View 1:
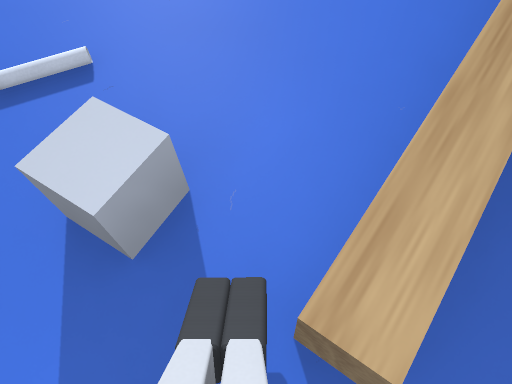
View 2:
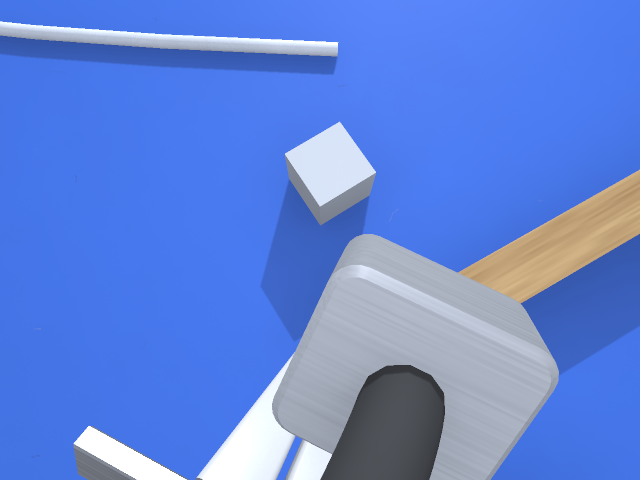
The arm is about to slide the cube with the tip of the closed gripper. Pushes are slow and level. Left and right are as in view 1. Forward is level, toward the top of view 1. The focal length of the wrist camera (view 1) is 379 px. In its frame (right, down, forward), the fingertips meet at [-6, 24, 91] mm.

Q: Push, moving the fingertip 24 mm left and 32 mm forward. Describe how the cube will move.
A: It slides, and turns counterclockwise by about 15° (seen from above).

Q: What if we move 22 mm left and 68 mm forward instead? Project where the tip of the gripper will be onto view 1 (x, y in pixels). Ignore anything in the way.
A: [173, 92]
